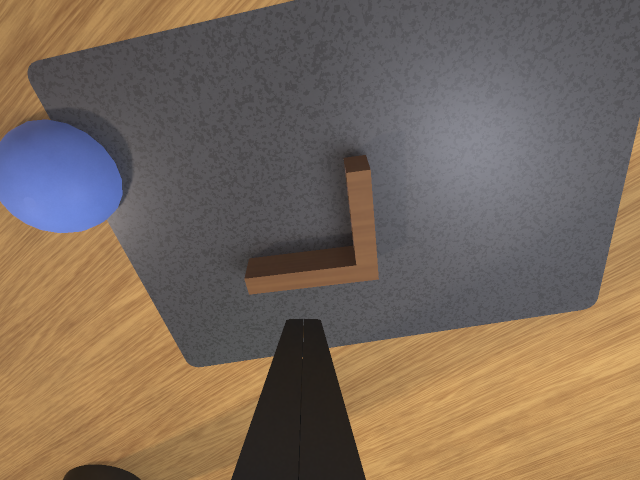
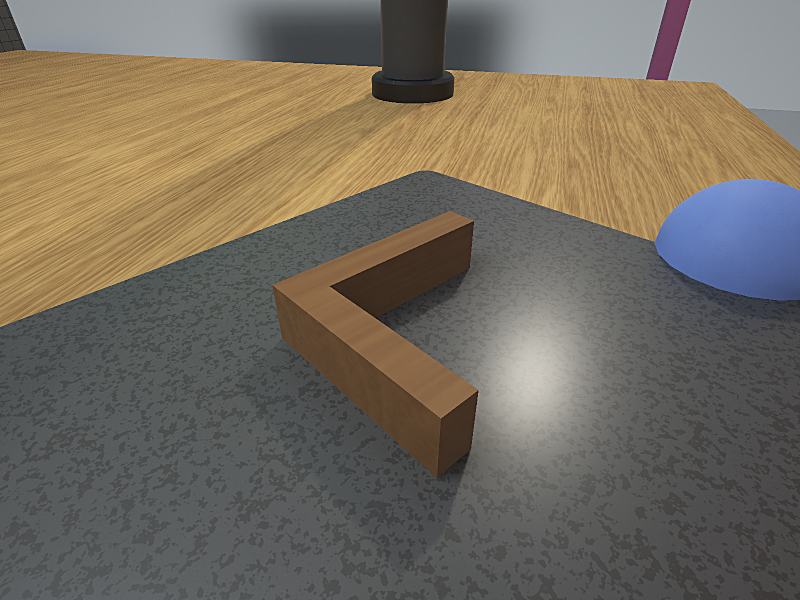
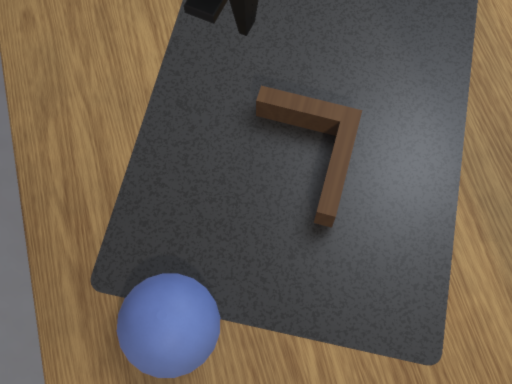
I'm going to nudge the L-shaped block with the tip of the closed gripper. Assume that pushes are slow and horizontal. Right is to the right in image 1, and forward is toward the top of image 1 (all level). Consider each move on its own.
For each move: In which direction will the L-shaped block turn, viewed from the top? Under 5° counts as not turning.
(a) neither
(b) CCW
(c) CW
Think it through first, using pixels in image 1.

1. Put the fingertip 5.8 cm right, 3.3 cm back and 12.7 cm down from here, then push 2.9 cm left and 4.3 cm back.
Center of mass: (331, 245)
Path: (398, 220) to (351, 273)
Looking along the push, its line passes 2.4 cm left of the center of mass.
Pushing on the left turns it clockwise.
Answer: c

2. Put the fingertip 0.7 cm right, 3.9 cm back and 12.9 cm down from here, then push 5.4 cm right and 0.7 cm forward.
Center of mass: (331, 245)
Path: (319, 226) to (402, 216)
Looking along the push, its line passes 1.6 cm left of the center of mass.
Pushing on the left turns it clockwise.
Answer: c

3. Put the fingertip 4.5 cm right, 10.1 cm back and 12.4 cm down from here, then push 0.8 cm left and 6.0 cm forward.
Center of mass: (331, 245)
Path: (371, 303) to (364, 232)
Looking along the push, its line passes 2.3 cm right of the center of mass.
Pushing on the right turns it counterclockwise.
Answer: b

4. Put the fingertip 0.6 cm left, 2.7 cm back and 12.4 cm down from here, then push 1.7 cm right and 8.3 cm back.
Center of mass: (331, 245)
Path: (299, 214) to (325, 311)
Looking along the push, its line passes 1.5 cm right of the center of mass.
Pushing on the right turns it counterclockwise.
Answer: b

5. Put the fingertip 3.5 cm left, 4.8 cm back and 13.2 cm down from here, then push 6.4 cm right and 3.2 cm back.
Center of mass: (331, 245)
Path: (257, 236) to (350, 273)
Looking along the push, its line passes 1.7 cm right of the center of mass.
Pushing on the right turns it counterclockwise.
Answer: b

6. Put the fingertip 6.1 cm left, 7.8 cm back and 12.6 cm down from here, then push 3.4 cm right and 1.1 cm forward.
Center of mass: (331, 245)
Path: (223, 277) to (269, 265)
The line of the push goes through the center of mass.
That leaves almost no lever to turn it.
Answer: a
